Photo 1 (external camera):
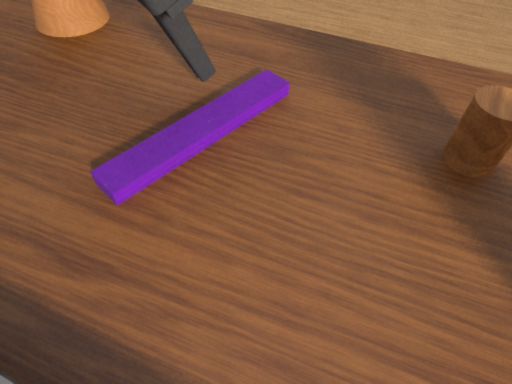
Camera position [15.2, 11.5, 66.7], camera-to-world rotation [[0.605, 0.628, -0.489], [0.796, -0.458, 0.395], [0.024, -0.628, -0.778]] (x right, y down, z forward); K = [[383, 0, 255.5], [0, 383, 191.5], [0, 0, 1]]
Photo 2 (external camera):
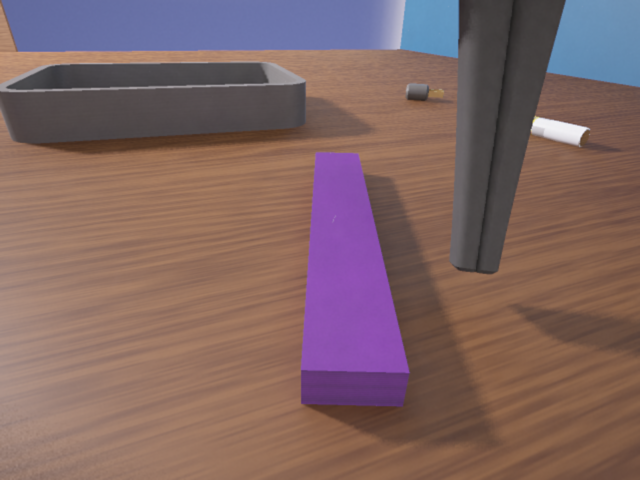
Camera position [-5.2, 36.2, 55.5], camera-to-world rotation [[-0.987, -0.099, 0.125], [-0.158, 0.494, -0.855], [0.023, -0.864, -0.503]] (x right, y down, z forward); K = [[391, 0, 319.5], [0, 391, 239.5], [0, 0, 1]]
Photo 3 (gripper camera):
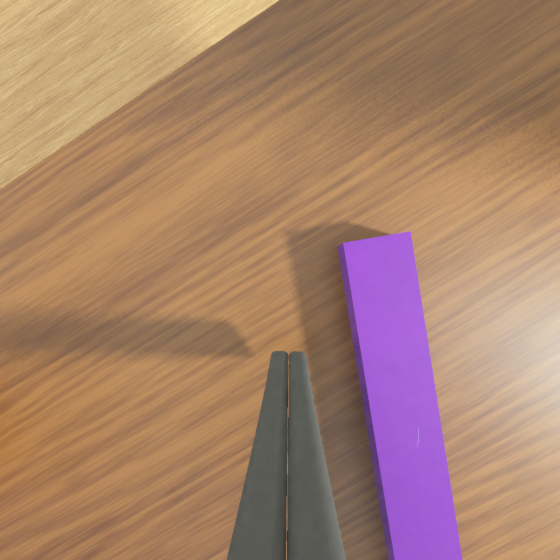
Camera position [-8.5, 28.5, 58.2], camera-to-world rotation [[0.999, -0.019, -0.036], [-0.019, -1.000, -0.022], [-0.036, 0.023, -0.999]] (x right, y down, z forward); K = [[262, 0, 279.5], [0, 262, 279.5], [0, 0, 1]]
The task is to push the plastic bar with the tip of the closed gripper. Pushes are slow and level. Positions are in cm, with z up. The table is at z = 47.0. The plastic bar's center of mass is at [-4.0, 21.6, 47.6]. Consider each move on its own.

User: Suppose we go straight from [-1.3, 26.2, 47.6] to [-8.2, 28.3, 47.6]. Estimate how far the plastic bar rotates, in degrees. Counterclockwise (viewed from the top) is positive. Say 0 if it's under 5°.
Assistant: 27

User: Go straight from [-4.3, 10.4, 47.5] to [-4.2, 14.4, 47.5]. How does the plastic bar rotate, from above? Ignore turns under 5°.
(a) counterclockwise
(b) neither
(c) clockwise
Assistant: b

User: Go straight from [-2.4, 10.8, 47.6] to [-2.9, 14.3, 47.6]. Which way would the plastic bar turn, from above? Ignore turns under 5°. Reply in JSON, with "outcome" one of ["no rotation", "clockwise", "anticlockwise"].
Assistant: {"outcome": "no rotation"}

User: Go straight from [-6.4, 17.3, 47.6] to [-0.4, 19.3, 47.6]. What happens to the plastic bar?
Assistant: It slides, and turns counterclockwise by about 30° (seen from above).

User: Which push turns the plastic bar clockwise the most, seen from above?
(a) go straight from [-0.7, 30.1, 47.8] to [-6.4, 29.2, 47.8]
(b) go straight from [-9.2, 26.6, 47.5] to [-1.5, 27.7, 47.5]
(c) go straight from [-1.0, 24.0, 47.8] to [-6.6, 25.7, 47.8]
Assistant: (b)

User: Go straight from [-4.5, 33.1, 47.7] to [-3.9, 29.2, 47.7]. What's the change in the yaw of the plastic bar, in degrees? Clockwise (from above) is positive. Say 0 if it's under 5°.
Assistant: 0

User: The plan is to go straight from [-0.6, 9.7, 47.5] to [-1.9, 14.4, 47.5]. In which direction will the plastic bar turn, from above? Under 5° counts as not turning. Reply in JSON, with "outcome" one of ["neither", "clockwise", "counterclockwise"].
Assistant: {"outcome": "neither"}

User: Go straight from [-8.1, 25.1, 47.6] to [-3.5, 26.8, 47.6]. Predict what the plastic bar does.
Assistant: It slides, and turns clockwise by about 20° (seen from above).

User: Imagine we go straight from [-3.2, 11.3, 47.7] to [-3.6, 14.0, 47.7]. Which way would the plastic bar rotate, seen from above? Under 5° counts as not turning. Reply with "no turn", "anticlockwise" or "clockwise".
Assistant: no turn
